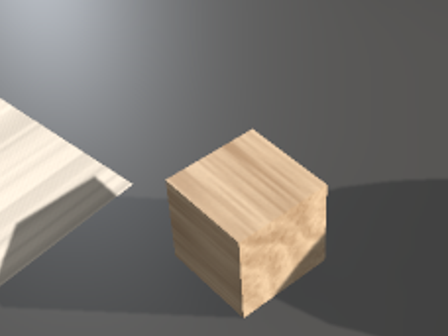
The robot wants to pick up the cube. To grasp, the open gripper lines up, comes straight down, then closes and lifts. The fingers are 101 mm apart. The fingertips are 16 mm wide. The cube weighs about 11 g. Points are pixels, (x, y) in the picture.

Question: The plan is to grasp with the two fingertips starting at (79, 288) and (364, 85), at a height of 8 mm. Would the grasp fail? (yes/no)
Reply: yes
